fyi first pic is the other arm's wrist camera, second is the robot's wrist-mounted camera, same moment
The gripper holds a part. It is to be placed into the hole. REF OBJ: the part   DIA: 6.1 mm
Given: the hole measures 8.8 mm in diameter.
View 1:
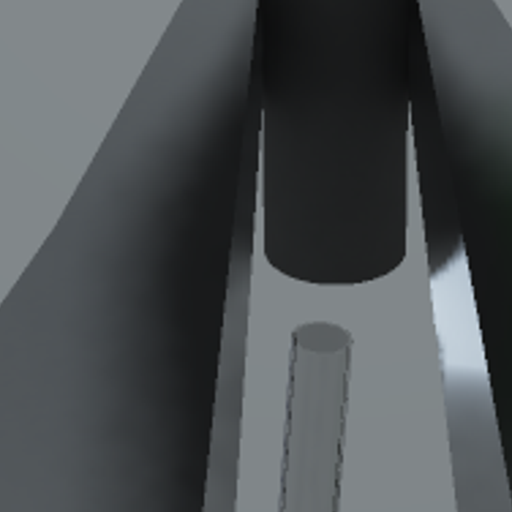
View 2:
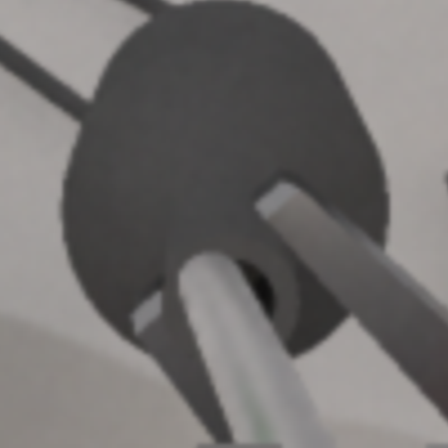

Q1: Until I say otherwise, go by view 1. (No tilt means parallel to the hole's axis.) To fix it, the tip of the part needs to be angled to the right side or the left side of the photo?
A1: It needs to be angled to the left side.

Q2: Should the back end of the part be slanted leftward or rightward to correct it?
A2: It should be slanted rightward.

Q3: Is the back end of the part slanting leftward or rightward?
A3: It slants leftward.

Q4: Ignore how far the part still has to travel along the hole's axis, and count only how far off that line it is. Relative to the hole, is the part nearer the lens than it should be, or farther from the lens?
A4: Farther

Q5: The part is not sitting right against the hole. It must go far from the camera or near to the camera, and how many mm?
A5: Near to the camera, by 4 mm.

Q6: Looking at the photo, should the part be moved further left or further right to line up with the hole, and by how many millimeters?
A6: Further right, 1 mm
